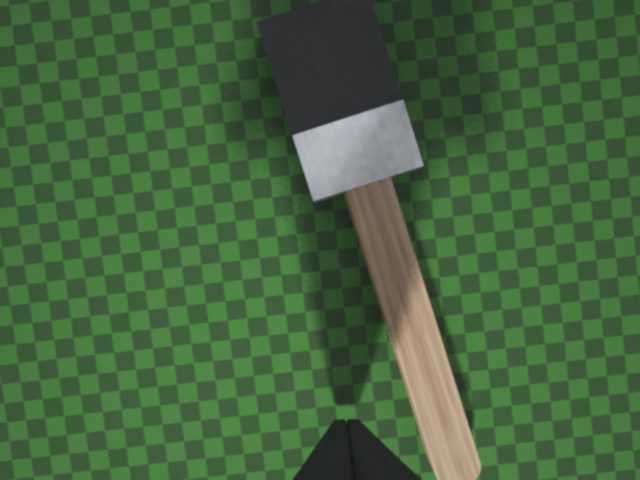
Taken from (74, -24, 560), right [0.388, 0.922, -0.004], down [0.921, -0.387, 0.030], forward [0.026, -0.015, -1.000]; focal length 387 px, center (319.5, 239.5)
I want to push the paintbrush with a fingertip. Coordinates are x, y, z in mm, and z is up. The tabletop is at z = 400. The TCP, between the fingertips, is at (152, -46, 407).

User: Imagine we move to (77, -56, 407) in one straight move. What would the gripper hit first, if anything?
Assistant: Nothing
